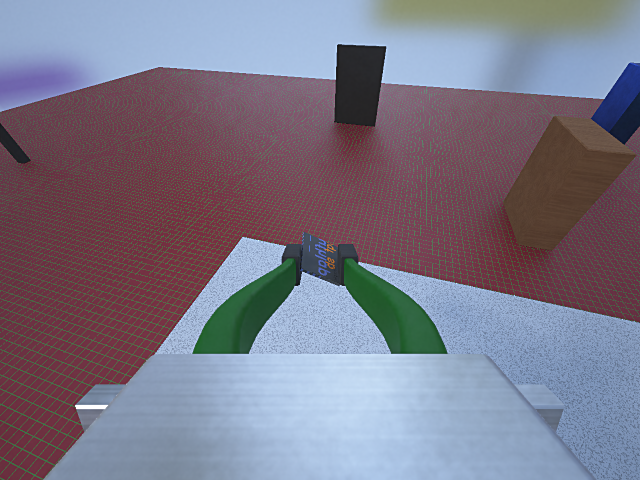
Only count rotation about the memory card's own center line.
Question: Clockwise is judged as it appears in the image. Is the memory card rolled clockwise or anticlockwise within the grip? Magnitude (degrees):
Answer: Clockwise, 30°

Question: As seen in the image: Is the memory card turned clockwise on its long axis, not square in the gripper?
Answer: Yes

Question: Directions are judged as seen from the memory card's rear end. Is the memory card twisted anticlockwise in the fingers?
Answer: No

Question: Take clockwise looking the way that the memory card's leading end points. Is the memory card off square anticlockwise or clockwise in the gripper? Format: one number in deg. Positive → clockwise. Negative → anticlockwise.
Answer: 30
